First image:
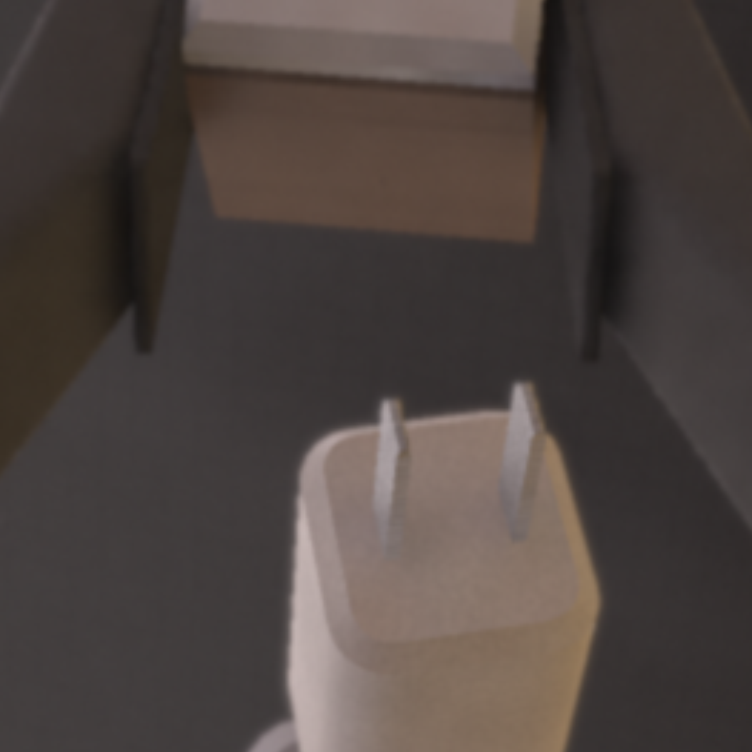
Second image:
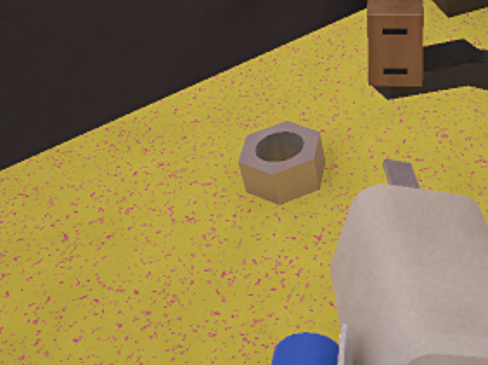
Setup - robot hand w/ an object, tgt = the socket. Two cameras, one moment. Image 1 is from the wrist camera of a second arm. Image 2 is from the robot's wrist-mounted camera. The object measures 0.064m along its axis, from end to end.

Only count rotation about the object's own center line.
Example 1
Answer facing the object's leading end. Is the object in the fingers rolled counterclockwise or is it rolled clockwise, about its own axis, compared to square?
counterclockwise
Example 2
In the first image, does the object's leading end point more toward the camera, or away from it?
toward
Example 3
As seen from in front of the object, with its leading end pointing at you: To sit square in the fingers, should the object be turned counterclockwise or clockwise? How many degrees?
21° clockwise
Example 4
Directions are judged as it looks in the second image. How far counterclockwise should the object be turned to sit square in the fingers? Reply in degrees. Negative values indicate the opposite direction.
21
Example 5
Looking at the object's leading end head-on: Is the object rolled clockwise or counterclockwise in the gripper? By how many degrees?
21° counterclockwise
